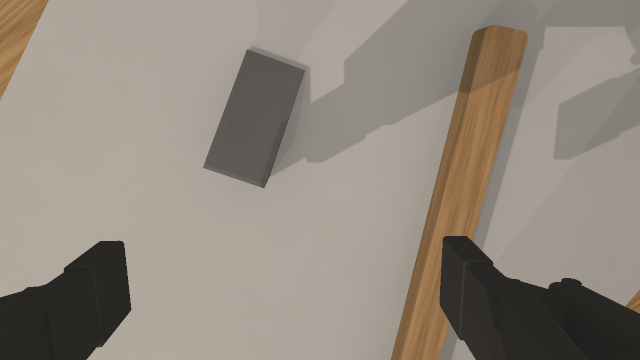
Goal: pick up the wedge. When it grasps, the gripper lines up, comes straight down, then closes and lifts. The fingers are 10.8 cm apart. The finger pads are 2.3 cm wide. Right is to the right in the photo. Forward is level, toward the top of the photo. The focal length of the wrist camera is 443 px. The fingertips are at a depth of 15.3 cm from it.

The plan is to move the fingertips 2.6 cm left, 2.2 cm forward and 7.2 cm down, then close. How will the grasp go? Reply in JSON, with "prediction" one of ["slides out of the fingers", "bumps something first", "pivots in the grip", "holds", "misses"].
{"prediction": "holds"}
